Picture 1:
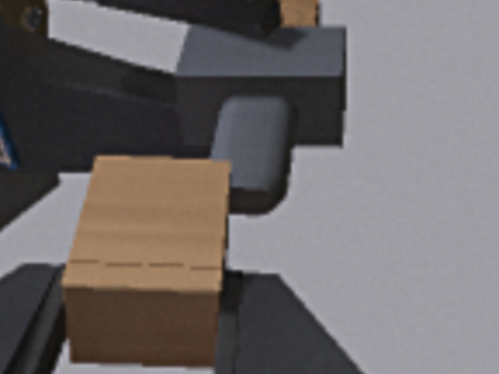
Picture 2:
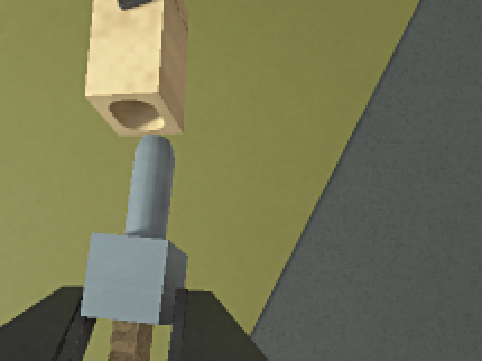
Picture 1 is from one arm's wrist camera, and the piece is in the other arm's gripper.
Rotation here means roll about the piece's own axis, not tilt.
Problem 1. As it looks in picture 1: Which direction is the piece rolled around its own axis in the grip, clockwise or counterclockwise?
Clockwise
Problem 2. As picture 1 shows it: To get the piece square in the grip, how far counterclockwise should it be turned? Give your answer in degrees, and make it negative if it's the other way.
6
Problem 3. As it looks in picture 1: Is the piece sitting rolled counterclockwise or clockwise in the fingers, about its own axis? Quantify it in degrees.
Clockwise, 6°
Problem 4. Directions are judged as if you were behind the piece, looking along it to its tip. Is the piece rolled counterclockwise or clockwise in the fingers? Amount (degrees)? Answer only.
Counterclockwise, 6°
